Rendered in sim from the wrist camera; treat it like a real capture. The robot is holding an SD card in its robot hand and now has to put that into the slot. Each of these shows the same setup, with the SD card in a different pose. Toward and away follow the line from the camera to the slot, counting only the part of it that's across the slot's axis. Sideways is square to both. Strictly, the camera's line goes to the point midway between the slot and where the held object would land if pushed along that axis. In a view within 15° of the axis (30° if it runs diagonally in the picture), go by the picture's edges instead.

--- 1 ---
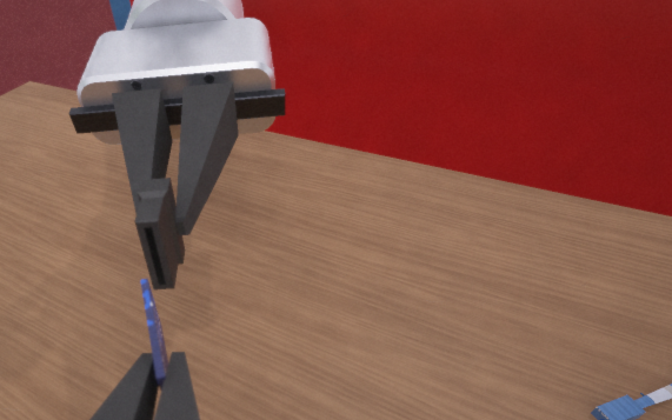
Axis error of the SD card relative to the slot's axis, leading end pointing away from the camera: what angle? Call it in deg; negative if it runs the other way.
-5

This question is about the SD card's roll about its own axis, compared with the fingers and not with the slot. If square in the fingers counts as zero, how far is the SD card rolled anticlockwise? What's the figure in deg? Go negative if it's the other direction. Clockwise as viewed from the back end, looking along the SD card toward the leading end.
-1

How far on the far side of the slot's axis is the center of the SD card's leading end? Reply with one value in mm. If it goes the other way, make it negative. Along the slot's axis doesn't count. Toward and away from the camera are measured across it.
4
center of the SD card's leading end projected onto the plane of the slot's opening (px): [158, 267]

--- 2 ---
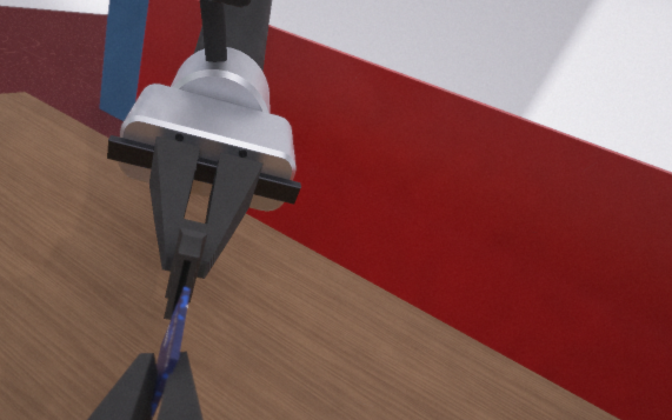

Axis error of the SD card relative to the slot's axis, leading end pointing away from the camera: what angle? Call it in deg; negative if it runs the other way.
0

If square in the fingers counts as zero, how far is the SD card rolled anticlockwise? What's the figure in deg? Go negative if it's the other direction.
-25

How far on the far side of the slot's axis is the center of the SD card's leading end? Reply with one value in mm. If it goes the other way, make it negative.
-2
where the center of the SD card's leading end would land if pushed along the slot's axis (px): [182, 284]

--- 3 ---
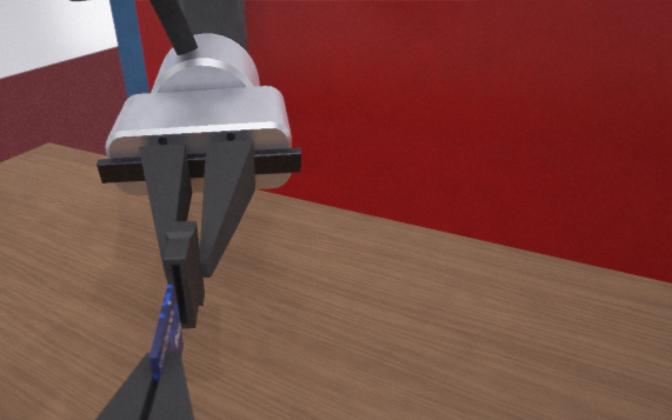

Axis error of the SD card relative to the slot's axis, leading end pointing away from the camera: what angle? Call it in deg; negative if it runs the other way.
0

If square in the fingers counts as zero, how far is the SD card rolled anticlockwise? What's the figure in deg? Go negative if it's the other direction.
0

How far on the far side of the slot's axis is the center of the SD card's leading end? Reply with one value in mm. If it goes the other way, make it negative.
0
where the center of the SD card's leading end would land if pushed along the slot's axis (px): [180, 295]

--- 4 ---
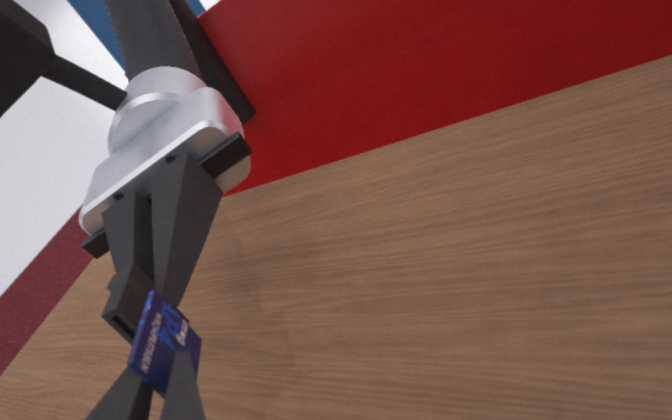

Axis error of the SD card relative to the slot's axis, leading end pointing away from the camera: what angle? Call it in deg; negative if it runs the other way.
0

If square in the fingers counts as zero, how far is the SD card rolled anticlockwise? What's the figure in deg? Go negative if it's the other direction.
31

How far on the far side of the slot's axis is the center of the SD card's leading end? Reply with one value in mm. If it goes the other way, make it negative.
-14
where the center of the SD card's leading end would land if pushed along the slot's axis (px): [177, 314]

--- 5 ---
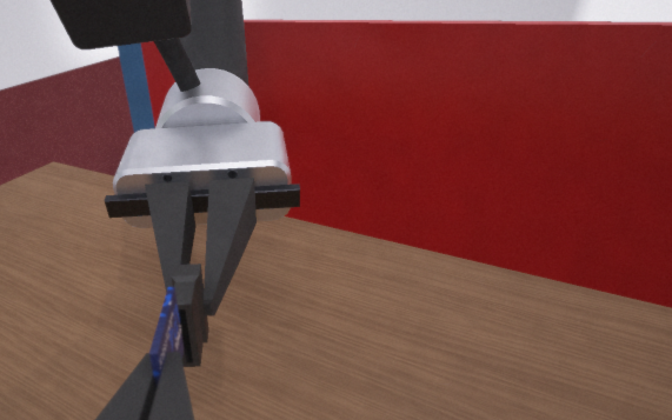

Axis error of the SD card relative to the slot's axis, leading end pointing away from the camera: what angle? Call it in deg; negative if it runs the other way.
3

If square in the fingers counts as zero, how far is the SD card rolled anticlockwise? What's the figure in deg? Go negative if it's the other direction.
0

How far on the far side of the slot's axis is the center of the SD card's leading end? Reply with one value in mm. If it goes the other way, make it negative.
-16
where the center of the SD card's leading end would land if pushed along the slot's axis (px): [180, 298]

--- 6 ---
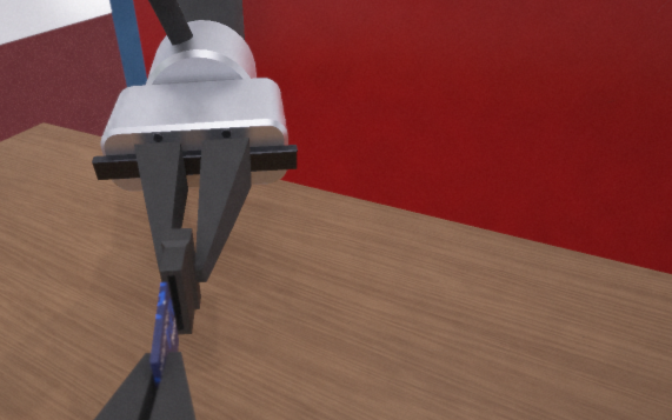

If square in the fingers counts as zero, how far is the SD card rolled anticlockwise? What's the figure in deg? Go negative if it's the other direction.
1

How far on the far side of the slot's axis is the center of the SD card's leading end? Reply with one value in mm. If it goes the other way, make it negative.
-6
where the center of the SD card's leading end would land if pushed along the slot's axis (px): [174, 289]

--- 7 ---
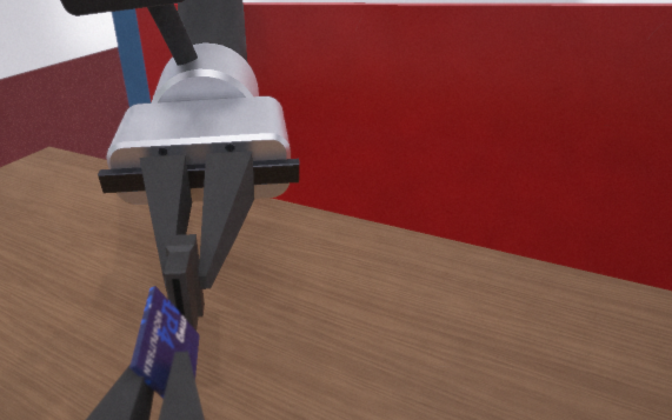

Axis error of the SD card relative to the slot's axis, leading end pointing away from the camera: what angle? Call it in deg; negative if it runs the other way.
-4

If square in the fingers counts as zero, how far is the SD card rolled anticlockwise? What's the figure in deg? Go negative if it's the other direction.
28

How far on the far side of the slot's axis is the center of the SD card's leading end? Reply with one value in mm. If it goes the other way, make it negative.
-7
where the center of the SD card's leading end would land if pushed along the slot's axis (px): [180, 291]

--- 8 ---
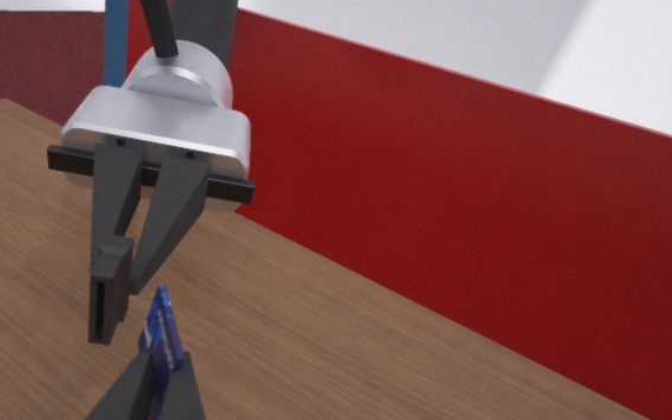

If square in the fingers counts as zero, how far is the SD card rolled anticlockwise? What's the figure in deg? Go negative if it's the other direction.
-26

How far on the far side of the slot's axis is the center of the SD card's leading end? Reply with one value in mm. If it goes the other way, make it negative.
-11
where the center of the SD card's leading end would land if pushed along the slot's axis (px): [154, 302]
